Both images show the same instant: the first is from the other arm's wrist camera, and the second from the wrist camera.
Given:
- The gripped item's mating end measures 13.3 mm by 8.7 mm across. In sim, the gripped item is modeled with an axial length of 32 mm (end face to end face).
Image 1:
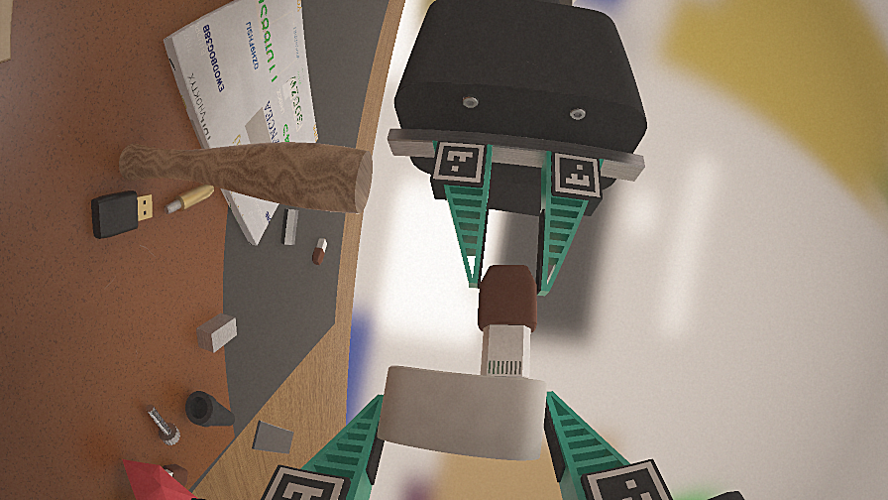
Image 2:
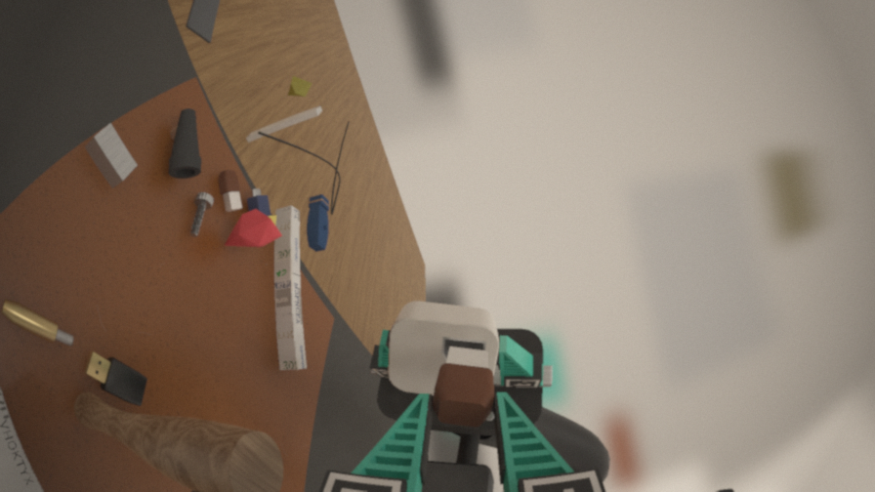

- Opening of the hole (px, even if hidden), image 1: (497, 383)
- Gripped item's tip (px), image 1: (504, 378)
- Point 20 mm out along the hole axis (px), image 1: (504, 315)
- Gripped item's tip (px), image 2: (467, 359)
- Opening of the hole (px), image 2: (463, 352)
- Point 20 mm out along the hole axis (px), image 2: (461, 383)
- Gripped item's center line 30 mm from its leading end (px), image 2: (462, 408)
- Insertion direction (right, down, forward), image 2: [0.09, -0.16, 0.98]
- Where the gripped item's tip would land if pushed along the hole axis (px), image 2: (467, 357)
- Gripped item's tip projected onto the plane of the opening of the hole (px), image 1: (504, 383)
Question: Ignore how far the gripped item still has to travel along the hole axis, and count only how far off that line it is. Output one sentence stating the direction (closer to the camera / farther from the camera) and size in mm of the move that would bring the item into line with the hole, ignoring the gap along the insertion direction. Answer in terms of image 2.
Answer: Move it 2.0 mm closer to the camera.
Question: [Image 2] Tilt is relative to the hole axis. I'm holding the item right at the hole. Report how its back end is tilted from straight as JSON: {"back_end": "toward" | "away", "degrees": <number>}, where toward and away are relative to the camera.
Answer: {"back_end": "toward", "degrees": 2}
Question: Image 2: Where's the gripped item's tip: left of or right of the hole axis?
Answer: Right
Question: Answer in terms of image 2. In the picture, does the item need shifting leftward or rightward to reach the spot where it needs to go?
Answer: It needs shifting leftward.
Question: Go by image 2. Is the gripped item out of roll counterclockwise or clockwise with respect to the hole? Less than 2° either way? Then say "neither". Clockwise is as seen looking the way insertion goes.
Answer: neither
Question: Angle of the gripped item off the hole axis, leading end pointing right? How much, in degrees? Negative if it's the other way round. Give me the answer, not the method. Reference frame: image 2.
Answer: 2
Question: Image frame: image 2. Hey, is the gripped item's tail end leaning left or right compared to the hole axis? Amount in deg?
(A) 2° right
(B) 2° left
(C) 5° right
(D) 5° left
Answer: B
